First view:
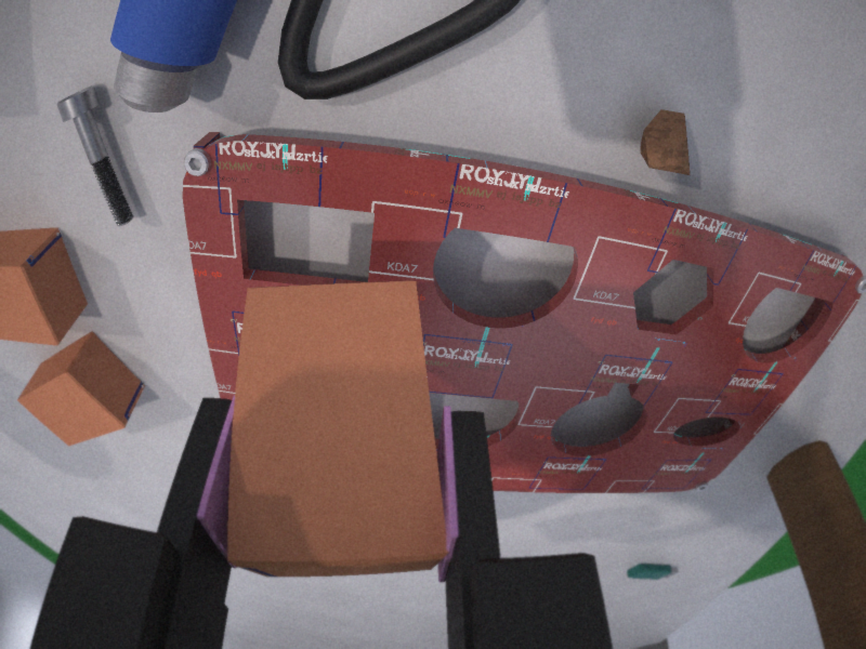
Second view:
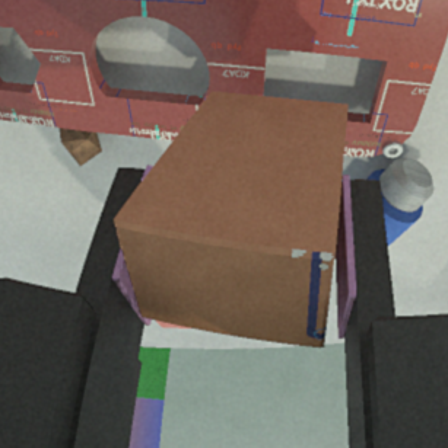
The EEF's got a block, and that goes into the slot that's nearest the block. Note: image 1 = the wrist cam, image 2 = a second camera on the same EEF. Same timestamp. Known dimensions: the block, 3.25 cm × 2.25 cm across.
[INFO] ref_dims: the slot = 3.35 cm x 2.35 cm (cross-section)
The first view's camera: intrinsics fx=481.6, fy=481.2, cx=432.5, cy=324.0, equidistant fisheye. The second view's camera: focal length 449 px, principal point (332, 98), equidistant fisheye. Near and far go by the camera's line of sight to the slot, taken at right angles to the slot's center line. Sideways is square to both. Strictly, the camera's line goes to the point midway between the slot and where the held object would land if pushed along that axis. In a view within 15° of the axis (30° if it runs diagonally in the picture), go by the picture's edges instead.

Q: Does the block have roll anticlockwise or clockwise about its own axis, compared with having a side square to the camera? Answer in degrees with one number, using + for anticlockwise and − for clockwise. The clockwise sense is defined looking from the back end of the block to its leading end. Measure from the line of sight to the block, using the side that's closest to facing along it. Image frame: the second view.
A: 16

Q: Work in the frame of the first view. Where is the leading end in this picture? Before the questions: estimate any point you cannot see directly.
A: (335, 315)

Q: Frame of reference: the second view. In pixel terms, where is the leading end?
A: (278, 138)

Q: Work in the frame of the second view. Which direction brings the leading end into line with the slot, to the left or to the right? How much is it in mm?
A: Right, 12 mm

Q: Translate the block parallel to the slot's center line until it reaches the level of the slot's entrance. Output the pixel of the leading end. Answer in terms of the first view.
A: (350, 255)

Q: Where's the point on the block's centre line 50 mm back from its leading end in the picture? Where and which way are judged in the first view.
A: (342, 563)

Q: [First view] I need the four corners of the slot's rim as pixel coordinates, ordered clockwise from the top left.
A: (237, 199), (374, 213), (367, 292), (243, 278)

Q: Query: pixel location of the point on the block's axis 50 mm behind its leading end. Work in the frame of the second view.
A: (224, 289)

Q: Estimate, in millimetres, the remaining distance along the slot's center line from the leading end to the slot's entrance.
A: 23 mm

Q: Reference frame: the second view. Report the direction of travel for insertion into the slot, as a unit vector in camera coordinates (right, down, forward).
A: [-0.05, -0.63, 0.78]

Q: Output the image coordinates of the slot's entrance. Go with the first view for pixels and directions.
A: (303, 247)

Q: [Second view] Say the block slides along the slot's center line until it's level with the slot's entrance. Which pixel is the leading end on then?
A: (281, 82)

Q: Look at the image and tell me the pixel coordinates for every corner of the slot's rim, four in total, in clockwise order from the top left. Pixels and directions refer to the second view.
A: (266, 48), (387, 61), (370, 123), (261, 114)

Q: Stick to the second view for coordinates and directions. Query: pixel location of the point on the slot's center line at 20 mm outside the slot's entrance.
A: (324, 136)

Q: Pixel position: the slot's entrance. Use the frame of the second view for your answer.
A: (322, 88)

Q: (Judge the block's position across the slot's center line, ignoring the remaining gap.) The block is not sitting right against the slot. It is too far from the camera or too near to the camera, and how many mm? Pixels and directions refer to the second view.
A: Too near to the camera, by 2 mm.

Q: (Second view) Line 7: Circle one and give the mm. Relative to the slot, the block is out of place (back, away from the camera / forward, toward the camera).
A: Forward, toward the camera, 2 mm

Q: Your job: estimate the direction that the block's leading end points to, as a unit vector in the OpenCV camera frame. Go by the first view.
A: [-0.11, -0.83, 0.55]

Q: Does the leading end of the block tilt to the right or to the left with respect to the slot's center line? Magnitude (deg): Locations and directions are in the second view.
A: Right, 7°

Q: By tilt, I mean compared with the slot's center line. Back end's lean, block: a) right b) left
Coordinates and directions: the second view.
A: b

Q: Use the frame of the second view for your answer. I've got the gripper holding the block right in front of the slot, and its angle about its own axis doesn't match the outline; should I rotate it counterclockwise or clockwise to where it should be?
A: Rotate it 5° clockwise.

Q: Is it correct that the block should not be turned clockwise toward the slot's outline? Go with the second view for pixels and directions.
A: No

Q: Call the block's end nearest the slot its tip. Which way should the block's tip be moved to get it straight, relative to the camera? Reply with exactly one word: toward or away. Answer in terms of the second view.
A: toward

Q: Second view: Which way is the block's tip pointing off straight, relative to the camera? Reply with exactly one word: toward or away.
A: away
